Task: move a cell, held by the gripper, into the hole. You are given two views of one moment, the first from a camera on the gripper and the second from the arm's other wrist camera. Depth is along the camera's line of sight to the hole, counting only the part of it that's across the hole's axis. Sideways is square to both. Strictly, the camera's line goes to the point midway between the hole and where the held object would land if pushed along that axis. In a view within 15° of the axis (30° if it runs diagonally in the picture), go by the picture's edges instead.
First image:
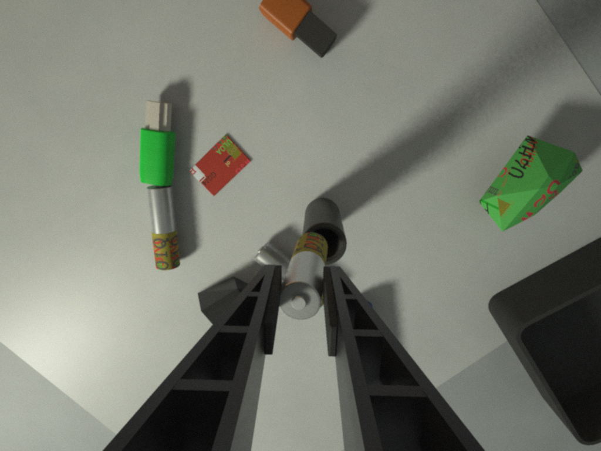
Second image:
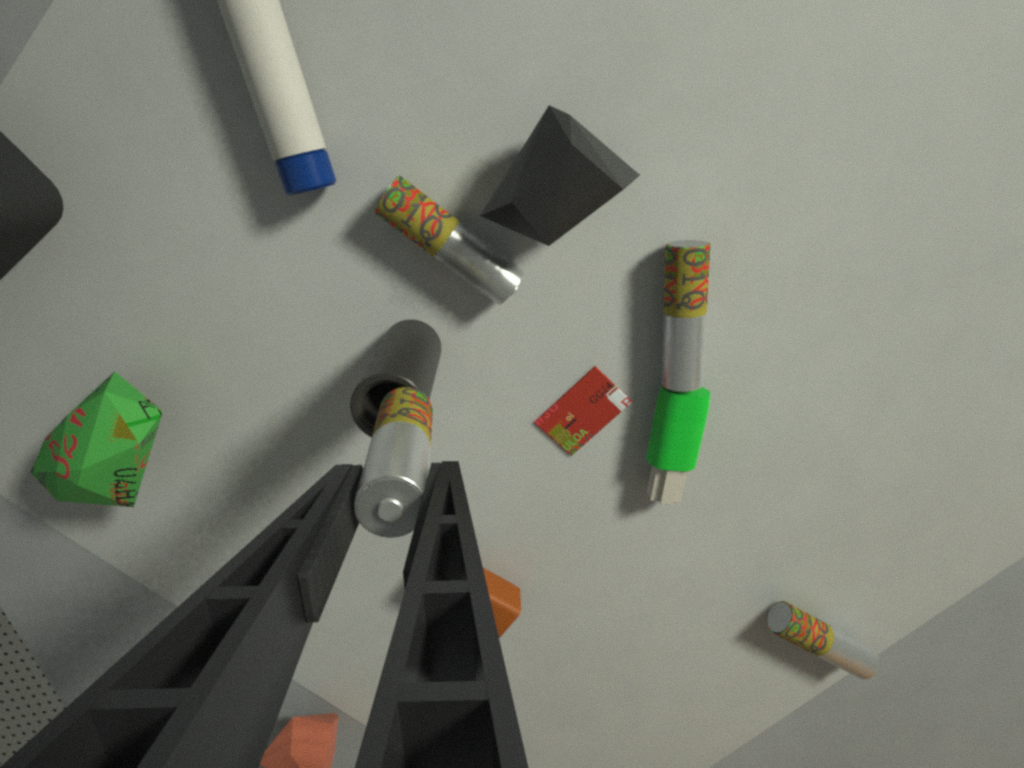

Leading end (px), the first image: (312, 246)
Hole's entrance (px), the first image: (324, 244)
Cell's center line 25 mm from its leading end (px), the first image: (306, 269)
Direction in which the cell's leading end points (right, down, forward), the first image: [0.11, -0.30, 0.95]
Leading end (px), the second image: (406, 411)
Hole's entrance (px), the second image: (388, 409)
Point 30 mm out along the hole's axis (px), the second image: (367, 461)
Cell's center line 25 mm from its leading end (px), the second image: (399, 452)
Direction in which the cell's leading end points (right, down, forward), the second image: [-0.09, -0.34, 0.94]
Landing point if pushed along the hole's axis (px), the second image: (407, 407)
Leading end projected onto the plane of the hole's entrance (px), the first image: (312, 244)
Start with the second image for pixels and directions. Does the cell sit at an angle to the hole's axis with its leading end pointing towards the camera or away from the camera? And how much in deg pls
3° away
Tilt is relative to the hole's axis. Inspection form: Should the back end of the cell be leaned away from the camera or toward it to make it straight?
The back end should be leaned 3° away from the camera.
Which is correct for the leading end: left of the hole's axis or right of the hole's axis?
Right
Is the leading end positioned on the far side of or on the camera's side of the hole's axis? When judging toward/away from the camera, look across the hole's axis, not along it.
Camera's side
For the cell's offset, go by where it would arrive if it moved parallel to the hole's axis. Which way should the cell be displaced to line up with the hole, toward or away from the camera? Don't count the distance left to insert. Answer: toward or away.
away
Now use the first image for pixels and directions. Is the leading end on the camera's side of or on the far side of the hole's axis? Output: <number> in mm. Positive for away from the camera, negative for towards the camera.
0.1
